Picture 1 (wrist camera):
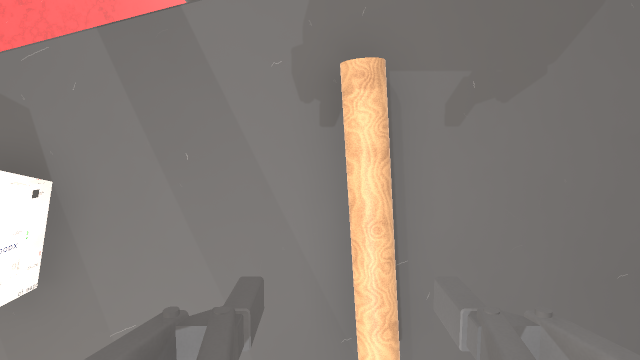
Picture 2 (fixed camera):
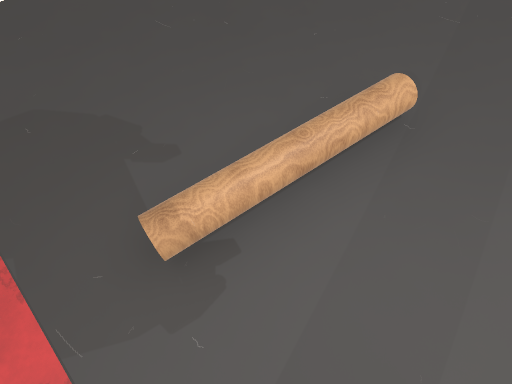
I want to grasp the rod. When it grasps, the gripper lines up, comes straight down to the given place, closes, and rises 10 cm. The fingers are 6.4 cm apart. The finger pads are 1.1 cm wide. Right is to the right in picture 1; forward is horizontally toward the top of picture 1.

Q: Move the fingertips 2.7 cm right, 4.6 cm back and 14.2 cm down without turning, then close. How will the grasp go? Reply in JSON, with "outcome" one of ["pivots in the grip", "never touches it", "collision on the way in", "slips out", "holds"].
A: {"outcome": "holds"}

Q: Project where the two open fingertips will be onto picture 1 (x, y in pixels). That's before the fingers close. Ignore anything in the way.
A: (329, 276) and (413, 276)
